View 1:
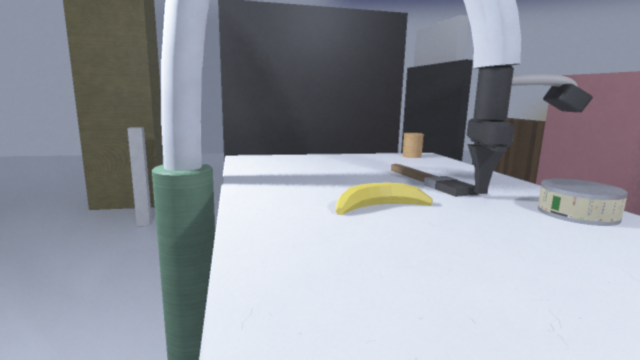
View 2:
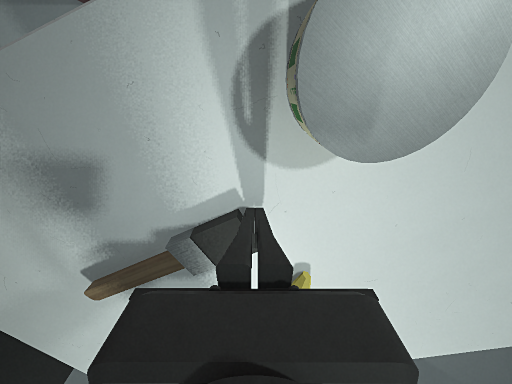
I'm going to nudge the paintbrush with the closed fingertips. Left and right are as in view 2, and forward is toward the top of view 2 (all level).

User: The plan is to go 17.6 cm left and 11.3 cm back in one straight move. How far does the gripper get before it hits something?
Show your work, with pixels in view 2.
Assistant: Path of the gripper's tip: [254, 214] to [97, 298]
Height above the table: 0.6 cm to 0.6 cm
After 0.3 cm, a finger hits the paintbrush at [242, 226].
Answer: About 0.3 cm
